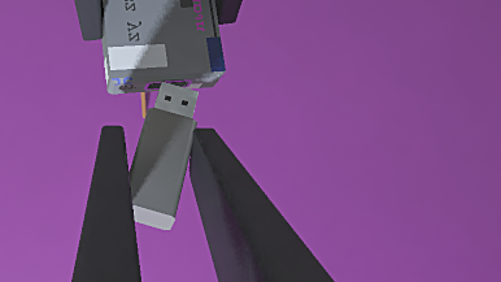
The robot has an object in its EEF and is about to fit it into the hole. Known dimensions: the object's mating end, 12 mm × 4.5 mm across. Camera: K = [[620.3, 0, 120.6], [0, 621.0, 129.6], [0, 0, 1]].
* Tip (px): (178, 90)
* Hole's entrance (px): (168, 84)
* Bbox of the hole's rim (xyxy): [147, 80, 189, 89]
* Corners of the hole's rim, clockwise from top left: (149, 83), (189, 80), (185, 86), (147, 89)
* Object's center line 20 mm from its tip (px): (164, 143)
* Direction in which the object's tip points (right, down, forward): [0.25, -0.81, 0.52]
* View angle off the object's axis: 53 degrees
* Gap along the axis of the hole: 0.28 cm
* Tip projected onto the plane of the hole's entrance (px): (177, 81)
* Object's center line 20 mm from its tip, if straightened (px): (187, 152)
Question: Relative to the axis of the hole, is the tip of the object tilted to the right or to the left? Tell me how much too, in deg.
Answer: 18 degrees right
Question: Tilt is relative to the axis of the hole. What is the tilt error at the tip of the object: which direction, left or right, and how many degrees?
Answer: Right, 18°
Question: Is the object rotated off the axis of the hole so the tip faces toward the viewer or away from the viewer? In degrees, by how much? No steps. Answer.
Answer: 21 degrees away
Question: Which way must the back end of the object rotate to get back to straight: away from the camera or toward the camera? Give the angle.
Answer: Away from the camera, 21°
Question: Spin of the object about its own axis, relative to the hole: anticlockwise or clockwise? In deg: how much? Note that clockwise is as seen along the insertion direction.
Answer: 1 degree anticlockwise
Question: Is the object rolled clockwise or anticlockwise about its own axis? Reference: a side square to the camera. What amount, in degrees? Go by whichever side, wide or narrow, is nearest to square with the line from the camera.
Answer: 2 degrees clockwise
